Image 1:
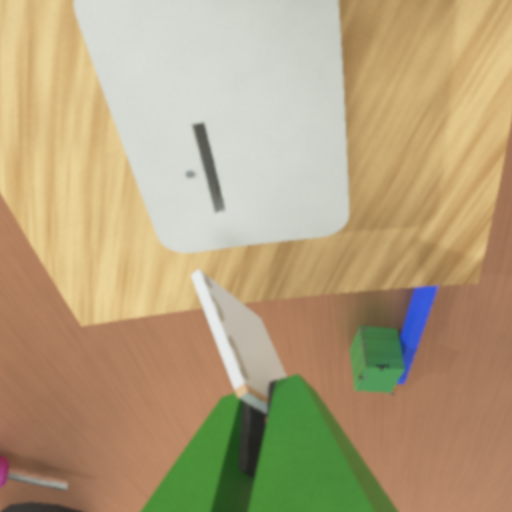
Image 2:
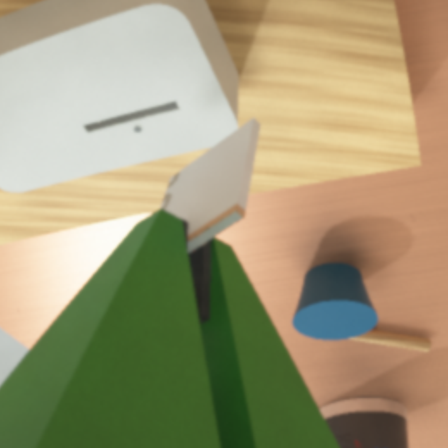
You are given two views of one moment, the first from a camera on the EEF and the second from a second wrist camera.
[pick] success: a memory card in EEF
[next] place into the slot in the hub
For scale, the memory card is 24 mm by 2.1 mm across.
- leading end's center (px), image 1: (227, 297)
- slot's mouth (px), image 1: (210, 170)
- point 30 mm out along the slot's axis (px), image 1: (204, 272)
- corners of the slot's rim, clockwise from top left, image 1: (192, 125), (204, 122), (226, 212), (215, 213)
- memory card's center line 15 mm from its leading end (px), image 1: (249, 347)
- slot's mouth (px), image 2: (130, 117)
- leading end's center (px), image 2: (213, 151)
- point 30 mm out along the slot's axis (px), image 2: (113, 218)
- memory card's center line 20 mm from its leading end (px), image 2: (198, 206)
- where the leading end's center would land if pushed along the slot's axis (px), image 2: (217, 95)
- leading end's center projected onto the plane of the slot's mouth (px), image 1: (228, 242)
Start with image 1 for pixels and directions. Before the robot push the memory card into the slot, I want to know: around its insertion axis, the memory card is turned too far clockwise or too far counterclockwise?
Too far counterclockwise
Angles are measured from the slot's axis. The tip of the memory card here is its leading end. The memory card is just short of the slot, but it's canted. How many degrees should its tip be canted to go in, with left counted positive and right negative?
-17°
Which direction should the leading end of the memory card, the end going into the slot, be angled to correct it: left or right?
right
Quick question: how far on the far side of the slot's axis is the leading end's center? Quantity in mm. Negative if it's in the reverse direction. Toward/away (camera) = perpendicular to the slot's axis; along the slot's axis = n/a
21.3
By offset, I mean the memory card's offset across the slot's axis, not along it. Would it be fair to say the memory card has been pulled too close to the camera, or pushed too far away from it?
pushed
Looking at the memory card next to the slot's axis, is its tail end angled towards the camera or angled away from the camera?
towards
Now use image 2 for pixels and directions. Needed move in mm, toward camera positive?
-10.1 mm
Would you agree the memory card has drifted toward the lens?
Yes
